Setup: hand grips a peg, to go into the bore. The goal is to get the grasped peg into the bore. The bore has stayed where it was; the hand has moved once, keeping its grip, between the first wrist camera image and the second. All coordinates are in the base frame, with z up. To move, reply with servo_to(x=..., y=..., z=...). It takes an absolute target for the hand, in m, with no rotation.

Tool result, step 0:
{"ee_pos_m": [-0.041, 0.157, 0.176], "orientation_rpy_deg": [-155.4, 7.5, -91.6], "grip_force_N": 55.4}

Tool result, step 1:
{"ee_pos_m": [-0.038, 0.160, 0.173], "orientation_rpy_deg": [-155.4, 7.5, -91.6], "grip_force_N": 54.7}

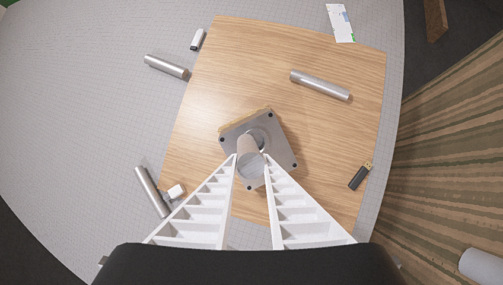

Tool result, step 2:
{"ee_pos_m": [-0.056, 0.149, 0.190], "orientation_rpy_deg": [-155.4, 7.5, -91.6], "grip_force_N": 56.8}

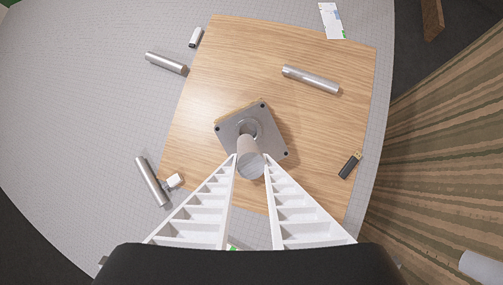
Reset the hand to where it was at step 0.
servo_to(x=-0.041, y=0.157, z=0.176)
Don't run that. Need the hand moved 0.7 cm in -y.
servo_to(x=-0.056, y=0.142, z=0.190)
